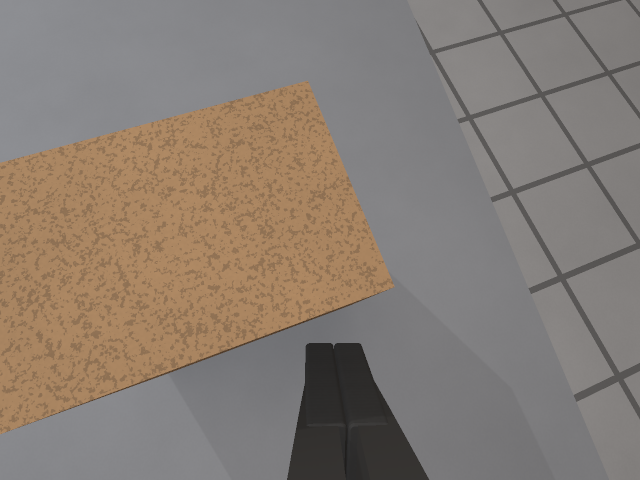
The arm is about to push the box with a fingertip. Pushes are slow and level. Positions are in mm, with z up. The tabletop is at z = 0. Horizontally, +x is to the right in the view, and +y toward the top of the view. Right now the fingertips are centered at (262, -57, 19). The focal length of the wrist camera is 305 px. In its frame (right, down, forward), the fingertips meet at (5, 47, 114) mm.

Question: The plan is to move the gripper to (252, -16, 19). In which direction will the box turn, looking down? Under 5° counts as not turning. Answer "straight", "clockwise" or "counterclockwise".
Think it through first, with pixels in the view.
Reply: The push goes from (333, 366) to (307, 259).
In the view, it goes mostly up.
The center of mass is at (222, 260). Projected to the push's height, it's at (234, 269).
The push's line passes right of the center of mass.
Pushing up, right of the center of mass, turns it counterclockwise.
Answer: counterclockwise
